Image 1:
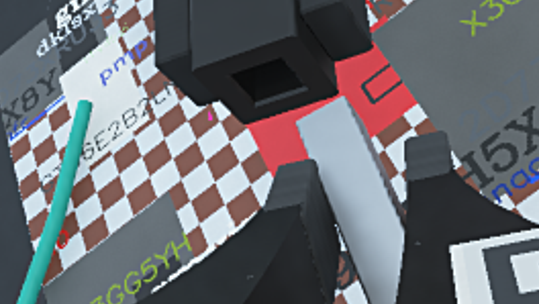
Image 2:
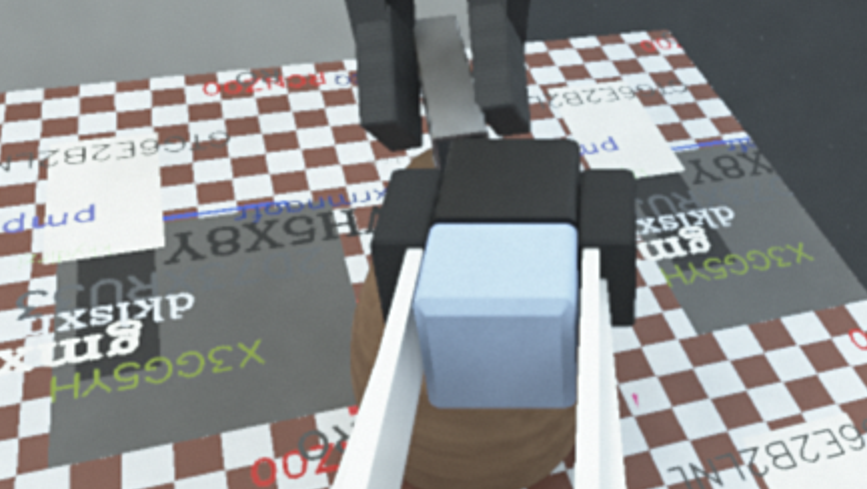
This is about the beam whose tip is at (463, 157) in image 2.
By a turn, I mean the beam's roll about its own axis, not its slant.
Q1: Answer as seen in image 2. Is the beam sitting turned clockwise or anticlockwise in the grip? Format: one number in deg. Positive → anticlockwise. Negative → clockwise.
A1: -9
